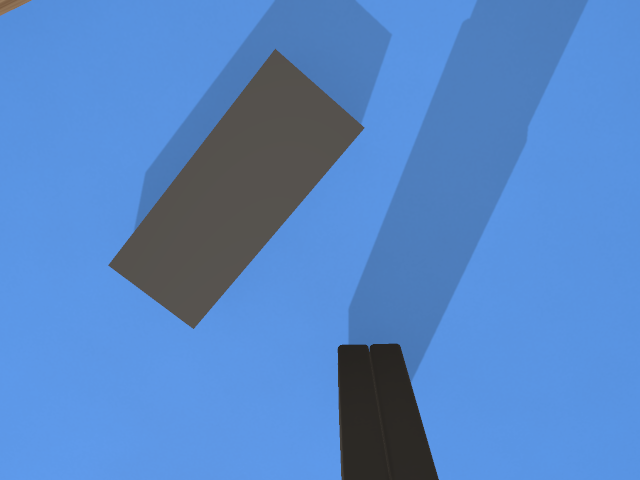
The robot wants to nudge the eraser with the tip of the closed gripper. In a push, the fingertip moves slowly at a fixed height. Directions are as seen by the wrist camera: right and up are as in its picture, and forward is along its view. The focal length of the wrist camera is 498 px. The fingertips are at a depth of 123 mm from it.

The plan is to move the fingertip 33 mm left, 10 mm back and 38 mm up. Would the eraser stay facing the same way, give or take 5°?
No
